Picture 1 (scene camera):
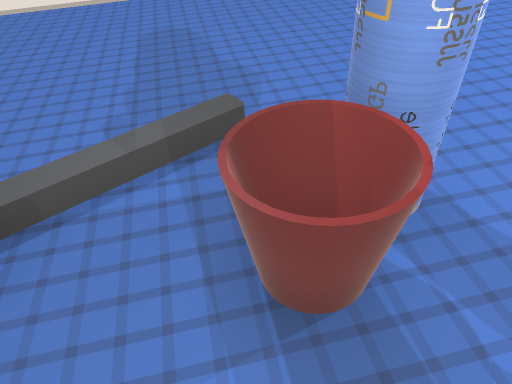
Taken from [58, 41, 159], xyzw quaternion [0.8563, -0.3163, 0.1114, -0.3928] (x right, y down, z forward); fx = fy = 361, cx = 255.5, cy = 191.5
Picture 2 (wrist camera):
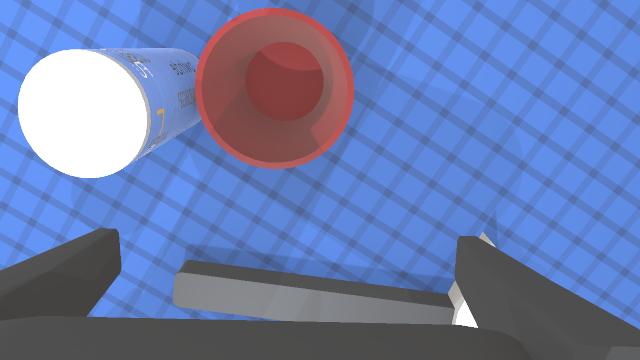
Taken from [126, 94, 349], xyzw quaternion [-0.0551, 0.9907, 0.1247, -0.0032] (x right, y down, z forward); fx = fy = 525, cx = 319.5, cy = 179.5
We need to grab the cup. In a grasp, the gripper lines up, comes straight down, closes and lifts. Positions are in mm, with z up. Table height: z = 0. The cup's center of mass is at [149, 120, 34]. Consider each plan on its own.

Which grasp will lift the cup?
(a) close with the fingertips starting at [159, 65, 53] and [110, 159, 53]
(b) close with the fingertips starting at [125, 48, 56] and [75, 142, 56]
(a)
